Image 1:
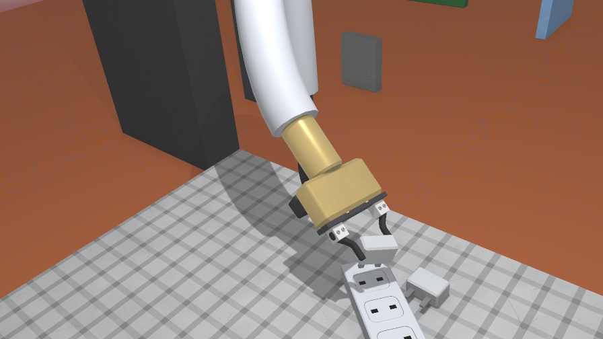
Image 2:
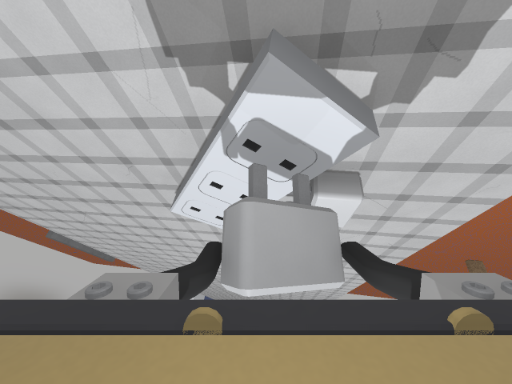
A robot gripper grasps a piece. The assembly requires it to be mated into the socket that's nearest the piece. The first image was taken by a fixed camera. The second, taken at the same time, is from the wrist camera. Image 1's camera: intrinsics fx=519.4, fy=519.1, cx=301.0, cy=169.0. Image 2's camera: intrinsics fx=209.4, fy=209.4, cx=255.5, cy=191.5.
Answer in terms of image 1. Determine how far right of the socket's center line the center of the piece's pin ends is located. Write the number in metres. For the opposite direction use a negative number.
-0.0028
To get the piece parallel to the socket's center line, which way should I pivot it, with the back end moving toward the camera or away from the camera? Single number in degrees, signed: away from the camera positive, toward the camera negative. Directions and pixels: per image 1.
4.6
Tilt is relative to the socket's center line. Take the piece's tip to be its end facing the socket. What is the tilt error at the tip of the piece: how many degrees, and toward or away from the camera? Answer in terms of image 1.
4.6° away from the camera
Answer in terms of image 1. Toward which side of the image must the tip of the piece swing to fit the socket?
Right
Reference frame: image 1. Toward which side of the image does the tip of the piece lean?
Left
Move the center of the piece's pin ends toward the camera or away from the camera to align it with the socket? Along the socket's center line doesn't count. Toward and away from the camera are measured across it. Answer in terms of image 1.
Toward
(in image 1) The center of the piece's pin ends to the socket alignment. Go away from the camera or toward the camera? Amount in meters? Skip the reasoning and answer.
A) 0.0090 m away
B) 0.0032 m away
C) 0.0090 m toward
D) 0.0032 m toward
C
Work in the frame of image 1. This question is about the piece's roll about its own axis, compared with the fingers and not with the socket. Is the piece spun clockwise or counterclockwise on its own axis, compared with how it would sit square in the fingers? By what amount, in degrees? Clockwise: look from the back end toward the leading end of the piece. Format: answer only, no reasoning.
Clockwise, 28.7°
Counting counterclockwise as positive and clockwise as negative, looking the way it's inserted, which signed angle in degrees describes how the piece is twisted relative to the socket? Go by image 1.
1.9°
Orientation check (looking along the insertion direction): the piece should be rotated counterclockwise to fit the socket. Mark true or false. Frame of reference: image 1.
False
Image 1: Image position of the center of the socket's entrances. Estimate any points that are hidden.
(371, 281)
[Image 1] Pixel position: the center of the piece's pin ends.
(368, 266)
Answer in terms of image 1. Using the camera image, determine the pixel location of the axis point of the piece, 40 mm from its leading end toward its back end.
(378, 244)
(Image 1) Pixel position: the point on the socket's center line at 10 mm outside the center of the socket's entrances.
(371, 275)
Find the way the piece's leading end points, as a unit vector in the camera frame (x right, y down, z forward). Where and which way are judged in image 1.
[-0.20, 0.75, 0.63]
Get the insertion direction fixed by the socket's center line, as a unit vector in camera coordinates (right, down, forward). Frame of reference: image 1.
[0.07, 0.83, 0.55]
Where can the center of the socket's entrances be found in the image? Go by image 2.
(270, 155)
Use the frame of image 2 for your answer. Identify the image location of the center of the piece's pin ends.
(280, 170)
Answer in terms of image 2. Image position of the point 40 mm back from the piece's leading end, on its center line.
(283, 270)
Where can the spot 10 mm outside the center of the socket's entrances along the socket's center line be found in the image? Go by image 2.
(268, 171)
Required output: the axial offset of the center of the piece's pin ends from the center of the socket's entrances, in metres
0.0151 m
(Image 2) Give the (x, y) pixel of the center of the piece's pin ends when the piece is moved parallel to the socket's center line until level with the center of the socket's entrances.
(282, 145)
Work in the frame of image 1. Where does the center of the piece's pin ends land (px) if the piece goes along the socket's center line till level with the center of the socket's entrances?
(368, 275)
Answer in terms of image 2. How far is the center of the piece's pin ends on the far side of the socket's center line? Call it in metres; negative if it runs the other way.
-0.0079
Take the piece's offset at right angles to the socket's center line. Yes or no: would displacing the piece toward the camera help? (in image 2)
No
